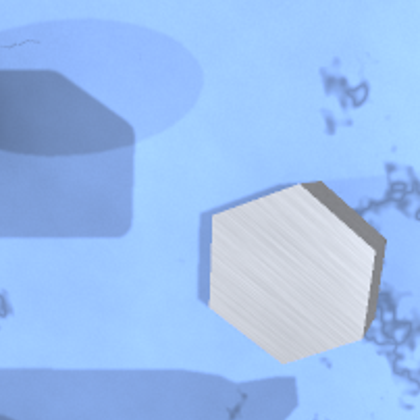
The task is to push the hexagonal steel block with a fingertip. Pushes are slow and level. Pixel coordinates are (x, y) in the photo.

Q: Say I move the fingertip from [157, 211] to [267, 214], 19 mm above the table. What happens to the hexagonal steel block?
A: It slides, and turns clockwise by about 20° (seen from above).
